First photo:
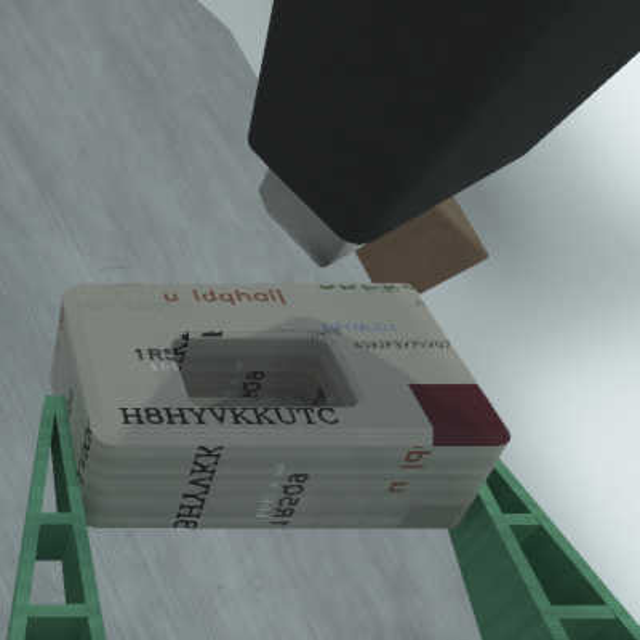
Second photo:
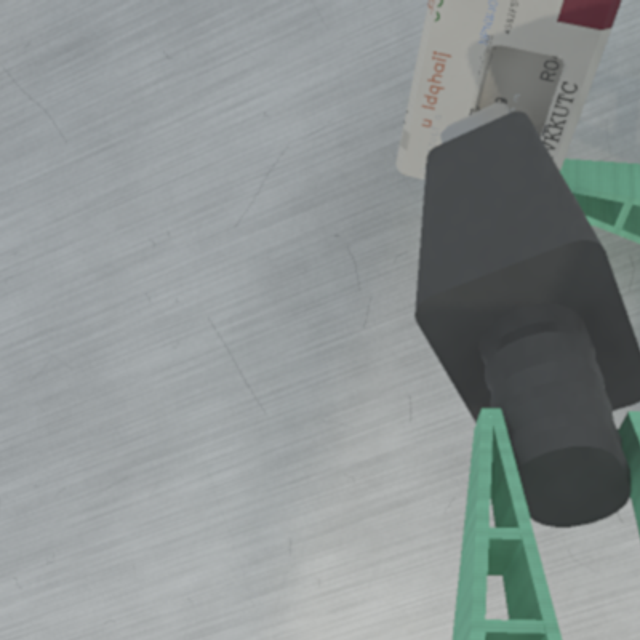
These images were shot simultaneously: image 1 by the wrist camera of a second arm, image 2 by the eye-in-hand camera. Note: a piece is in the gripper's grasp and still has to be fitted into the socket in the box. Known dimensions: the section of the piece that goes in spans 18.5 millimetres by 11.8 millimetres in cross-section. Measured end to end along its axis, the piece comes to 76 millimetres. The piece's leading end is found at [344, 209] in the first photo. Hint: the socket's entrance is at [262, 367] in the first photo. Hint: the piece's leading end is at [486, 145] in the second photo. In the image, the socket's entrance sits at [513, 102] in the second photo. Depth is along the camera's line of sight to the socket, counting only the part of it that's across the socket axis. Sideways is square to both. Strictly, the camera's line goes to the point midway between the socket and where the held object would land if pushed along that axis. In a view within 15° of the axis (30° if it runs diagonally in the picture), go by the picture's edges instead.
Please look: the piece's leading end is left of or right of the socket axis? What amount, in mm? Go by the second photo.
left, 2 mm

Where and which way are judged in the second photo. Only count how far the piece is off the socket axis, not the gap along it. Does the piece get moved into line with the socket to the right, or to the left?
right

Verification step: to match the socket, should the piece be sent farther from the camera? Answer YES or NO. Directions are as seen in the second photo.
YES

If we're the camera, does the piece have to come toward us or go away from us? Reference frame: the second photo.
away from us

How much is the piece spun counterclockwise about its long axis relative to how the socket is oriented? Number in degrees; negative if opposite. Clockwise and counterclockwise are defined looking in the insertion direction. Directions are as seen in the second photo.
31.4

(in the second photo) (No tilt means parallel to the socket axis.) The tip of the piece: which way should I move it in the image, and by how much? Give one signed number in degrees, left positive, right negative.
-20.8°

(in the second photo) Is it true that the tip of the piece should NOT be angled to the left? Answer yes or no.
yes

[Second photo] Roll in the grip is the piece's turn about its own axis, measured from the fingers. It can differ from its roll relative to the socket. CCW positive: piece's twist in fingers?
+31.4°
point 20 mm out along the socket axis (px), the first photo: [311, 227]
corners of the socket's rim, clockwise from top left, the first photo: [170, 334], [327, 334], [363, 403], [193, 403]
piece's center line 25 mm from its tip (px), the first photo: [461, 25]
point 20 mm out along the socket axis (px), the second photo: [491, 161]
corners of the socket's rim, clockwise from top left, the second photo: [490, 45], [565, 60], [533, 155], [465, 140]
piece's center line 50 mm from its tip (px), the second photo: [537, 350]
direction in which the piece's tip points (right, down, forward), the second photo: [0.03, -0.81, 0.58]
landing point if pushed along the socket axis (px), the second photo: [510, 83]
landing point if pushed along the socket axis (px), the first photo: [289, 359]
